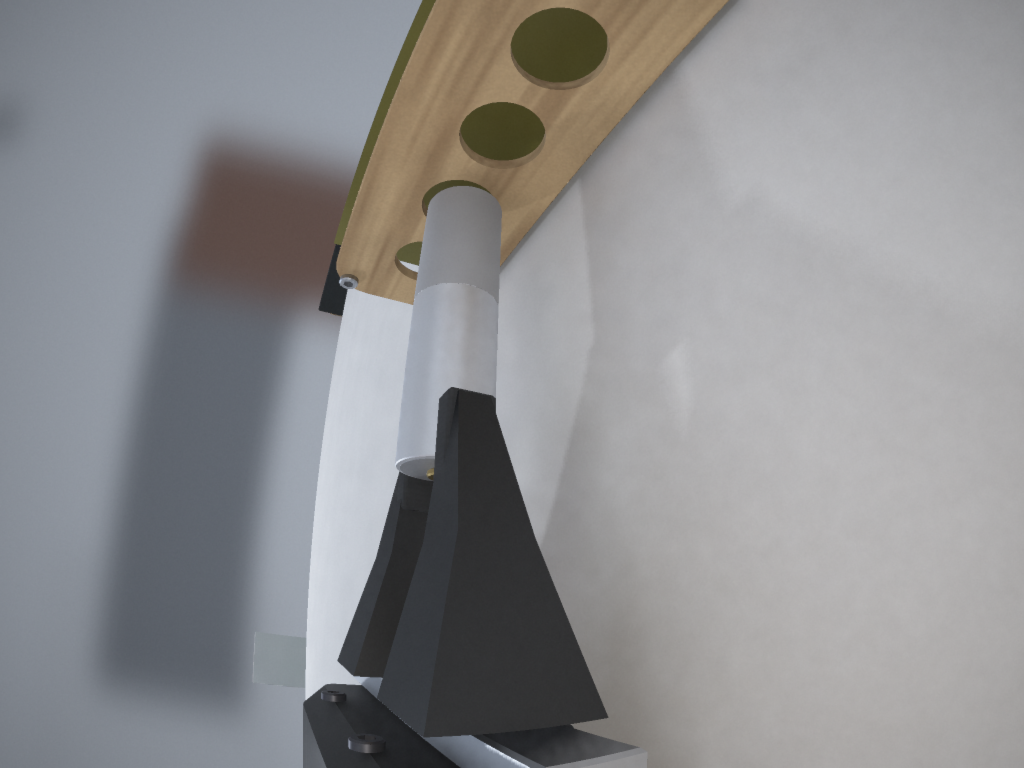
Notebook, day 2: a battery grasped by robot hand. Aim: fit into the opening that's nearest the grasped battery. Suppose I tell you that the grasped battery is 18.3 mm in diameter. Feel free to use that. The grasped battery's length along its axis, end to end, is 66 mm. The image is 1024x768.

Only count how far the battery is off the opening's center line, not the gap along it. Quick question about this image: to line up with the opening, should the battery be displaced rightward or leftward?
It should be displaced leftward.

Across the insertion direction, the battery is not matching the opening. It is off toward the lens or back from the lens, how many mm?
Toward the lens, 2.2 mm.

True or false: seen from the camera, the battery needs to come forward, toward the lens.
False

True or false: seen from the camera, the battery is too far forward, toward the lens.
True
